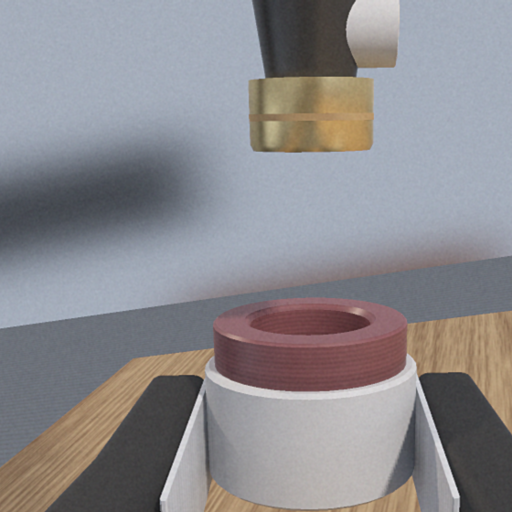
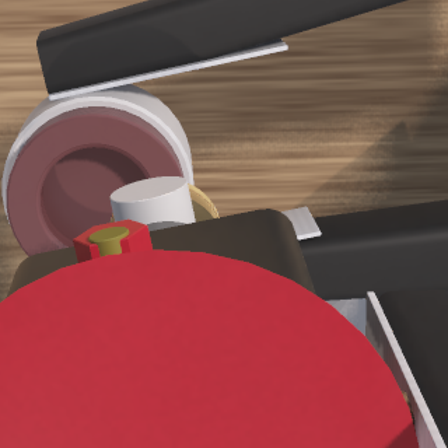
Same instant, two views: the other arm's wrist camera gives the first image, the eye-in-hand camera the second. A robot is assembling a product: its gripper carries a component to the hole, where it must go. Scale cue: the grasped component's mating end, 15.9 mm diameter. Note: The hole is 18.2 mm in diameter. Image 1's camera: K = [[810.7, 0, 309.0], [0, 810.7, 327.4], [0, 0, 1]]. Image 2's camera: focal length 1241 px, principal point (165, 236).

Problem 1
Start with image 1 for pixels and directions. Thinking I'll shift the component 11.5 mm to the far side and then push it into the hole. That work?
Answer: Yes. It's already straight, so go ahead.
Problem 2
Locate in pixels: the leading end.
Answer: (311, 150)
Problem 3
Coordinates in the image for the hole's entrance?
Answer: (310, 318)
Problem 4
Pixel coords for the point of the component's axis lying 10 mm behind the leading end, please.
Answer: (310, 69)
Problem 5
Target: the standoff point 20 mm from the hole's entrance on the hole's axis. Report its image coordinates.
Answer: (308, 184)
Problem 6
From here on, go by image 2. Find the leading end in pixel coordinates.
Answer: (165, 231)
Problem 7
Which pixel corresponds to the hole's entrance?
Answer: (95, 203)
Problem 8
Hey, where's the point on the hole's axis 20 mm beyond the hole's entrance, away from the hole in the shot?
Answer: (89, 240)
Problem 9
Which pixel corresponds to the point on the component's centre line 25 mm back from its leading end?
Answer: (164, 291)
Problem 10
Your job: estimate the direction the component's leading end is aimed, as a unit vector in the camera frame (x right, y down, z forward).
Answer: [0.00, -0.30, 0.95]
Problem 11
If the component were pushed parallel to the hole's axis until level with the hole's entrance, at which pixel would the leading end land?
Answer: (164, 185)
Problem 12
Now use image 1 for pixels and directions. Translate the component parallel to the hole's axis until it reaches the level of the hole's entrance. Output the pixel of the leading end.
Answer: (313, 338)
